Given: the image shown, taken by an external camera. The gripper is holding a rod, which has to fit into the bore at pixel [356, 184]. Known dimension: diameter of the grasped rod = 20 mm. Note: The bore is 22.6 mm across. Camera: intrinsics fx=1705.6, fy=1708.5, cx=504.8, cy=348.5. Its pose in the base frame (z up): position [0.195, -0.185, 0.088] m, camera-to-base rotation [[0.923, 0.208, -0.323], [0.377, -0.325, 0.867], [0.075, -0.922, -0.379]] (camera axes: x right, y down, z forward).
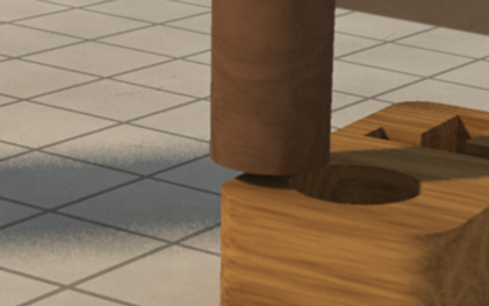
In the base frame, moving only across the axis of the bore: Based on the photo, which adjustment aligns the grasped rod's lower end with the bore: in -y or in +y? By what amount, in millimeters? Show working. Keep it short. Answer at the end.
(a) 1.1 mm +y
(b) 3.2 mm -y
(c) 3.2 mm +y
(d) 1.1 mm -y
Move right ≈ 14.5 mm, along [0.89, 0.46, 0.00]
Move away from the camera ≈ -3.9 mm, along [-0.46, 0.89, 0.00]
y: 14.5 × 0.46 + -3.9 × 0.89 = 3.2 mm
Answer: c

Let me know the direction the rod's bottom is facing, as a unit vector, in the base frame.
[0.00, 0.00, -1.00]

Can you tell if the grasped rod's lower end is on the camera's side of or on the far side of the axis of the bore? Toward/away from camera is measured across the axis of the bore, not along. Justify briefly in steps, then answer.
Bottom at [270, 157], bore at [356, 184]
Gap along the axis ≈ 2.8 mm
Pushed straight in, it lands at [269, 173]
Its miss has a component of 6.8 px away from the camera
Scale that way ≈ 1.75 px/mm
Offset = 6.8 / 1.75 = 3.9 mm
Answer: far side

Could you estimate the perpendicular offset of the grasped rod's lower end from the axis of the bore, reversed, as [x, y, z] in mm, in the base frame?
[14.7, 3.3, 0.0]

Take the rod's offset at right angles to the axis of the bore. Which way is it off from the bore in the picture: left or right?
Left

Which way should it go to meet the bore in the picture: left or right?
Right
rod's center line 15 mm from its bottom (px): [272, 69]
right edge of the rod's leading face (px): [329, 160]
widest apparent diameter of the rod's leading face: 120 px
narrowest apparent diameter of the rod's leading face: 34 px
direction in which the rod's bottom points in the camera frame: [-0.08, 0.92, 0.38]
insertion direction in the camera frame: [-0.08, 0.92, 0.38]
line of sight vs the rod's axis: 74 degrees
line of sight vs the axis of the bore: 73 degrees
